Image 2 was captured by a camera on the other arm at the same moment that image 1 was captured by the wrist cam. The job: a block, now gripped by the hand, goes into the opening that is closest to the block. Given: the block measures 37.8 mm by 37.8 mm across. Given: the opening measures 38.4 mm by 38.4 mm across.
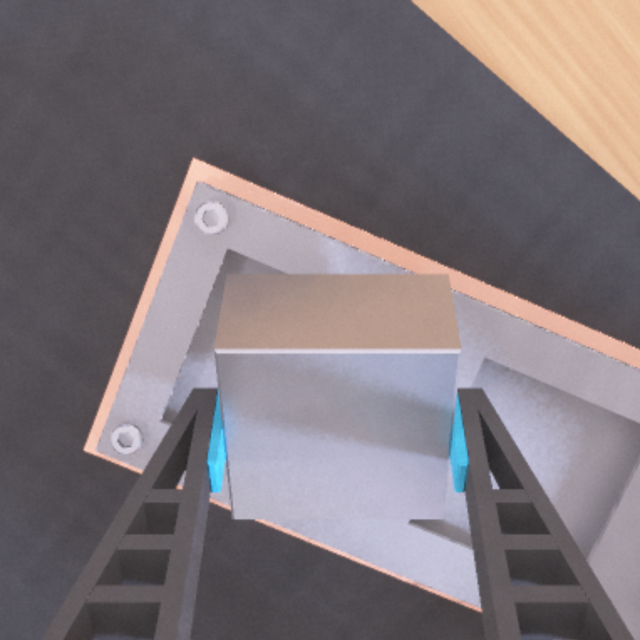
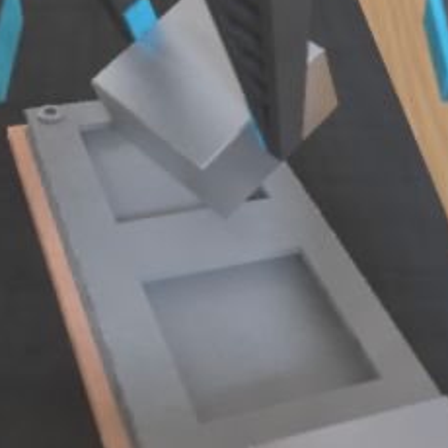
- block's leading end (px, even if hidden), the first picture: (337, 360)
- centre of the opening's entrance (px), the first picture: (280, 373)
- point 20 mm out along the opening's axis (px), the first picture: (271, 392)
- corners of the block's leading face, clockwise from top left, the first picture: (230, 274), (445, 274), (431, 434), (244, 434)
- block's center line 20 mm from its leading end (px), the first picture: (337, 432)
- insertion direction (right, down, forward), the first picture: [0.03, -0.20, 0.98]
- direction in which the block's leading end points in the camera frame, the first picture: [0.00, -0.64, 0.77]
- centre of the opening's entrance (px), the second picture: (170, 160)
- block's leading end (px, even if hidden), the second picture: (226, 120)
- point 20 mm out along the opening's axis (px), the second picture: (177, 94)
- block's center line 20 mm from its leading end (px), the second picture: (206, 70)
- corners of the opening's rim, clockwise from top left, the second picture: (76, 125), (215, 107), (270, 197), (116, 223)
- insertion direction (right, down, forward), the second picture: [-0.11, 0.87, 0.47]
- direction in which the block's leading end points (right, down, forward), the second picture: [0.23, 0.64, 0.73]
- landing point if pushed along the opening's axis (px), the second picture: (219, 176)
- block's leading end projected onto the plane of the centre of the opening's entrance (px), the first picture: (339, 346)
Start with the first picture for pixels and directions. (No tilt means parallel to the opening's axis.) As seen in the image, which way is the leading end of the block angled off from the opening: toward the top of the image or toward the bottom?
top
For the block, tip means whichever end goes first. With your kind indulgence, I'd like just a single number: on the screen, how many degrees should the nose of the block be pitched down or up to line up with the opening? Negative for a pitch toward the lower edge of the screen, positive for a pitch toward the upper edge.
-28°
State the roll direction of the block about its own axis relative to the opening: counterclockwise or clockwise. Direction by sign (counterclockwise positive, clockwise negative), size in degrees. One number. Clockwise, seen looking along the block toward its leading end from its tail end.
22
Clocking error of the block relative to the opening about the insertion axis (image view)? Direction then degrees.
CCW 22 deg
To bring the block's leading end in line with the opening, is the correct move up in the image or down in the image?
down
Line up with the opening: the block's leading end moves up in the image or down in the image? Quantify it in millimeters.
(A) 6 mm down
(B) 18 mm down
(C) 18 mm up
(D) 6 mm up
A
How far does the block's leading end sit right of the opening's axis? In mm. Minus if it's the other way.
12
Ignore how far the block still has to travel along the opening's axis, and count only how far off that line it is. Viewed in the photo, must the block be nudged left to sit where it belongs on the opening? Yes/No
Yes
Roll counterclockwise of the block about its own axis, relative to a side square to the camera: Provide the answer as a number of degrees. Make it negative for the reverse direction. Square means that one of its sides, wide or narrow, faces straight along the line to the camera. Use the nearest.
0
